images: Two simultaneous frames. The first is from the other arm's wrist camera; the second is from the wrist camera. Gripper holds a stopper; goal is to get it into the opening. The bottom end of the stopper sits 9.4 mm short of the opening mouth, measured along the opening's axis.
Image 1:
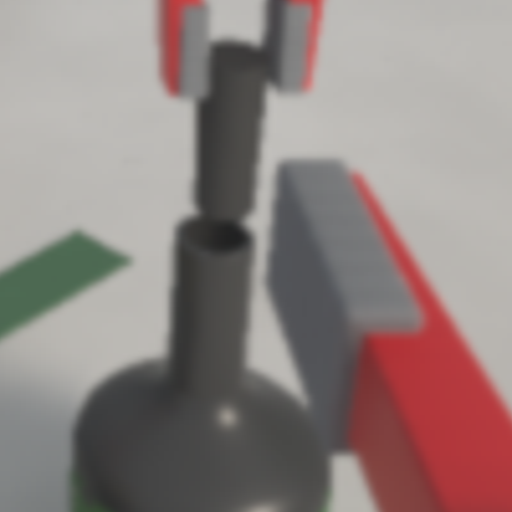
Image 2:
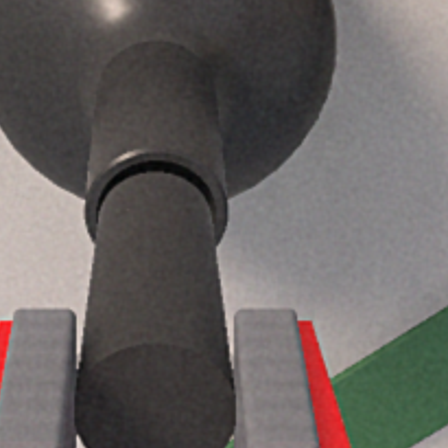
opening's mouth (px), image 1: [215, 233]
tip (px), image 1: [223, 204]
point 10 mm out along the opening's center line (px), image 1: [217, 191]
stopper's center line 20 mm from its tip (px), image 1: [229, 116]
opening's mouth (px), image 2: [156, 214]
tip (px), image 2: [155, 223]
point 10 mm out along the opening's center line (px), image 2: [156, 258]
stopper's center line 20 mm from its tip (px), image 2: [155, 326]
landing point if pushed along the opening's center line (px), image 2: [155, 184]
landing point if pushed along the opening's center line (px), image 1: [221, 244]
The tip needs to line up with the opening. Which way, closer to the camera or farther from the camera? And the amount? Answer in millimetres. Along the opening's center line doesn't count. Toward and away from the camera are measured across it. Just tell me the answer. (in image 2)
4.0 mm farther
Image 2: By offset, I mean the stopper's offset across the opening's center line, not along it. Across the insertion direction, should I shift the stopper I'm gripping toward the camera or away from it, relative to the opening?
I should shift it away from the camera.
